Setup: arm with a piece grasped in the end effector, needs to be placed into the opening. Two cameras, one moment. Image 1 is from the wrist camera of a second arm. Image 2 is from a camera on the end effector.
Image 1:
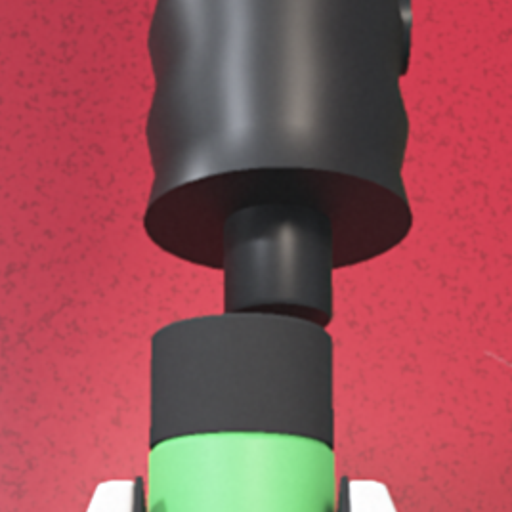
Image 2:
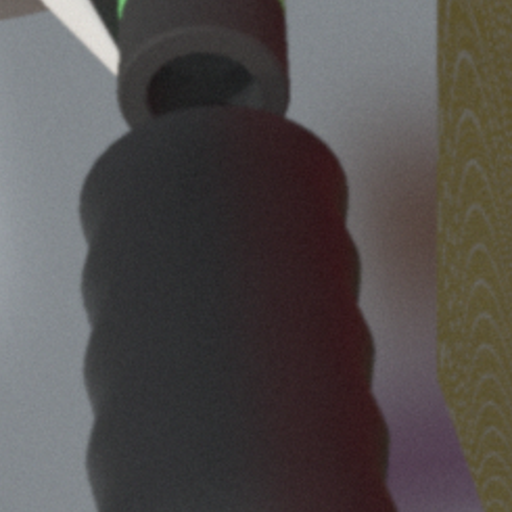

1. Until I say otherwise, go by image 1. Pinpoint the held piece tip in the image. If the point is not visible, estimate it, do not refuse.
(278, 321)
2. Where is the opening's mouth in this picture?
(241, 337)
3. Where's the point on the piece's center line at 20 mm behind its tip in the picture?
(277, 131)
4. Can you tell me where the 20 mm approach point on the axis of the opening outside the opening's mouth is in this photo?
(241, 140)
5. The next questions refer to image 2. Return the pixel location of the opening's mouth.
(203, 99)
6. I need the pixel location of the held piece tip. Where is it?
(208, 138)
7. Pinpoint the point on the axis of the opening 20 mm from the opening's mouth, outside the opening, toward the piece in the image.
(205, 248)
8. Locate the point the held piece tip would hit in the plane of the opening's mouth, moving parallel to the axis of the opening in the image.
(208, 126)
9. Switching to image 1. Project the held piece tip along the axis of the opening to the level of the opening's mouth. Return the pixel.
(278, 339)
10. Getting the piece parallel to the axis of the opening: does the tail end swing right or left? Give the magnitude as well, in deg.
0.0°
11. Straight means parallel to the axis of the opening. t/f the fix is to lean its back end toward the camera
true
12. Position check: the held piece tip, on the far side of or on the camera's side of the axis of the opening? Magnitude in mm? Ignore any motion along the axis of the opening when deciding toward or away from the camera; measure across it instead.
0.6 mm to the far side
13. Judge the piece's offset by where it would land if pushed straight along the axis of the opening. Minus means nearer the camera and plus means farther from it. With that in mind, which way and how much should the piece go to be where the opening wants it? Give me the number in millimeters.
-0.6 mm
